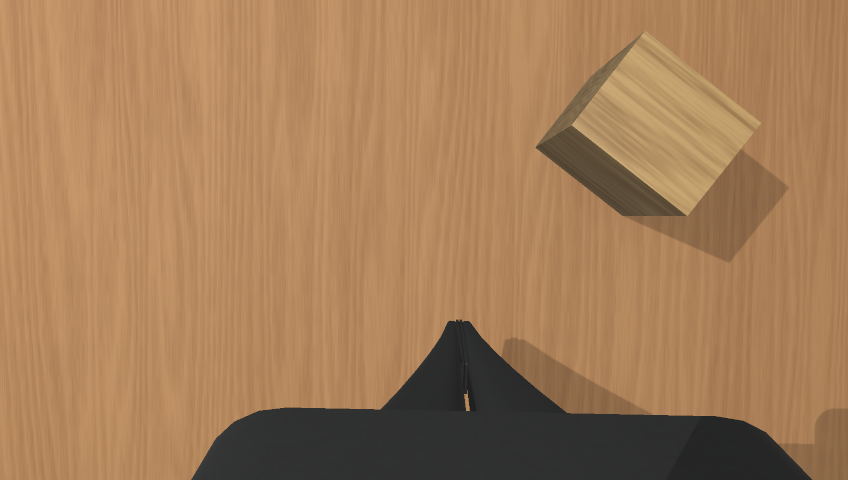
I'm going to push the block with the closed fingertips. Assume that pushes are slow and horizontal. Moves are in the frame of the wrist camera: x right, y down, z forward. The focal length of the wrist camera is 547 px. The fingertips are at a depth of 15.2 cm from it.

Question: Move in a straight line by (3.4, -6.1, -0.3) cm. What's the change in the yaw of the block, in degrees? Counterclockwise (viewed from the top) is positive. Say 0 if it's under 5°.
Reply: -28
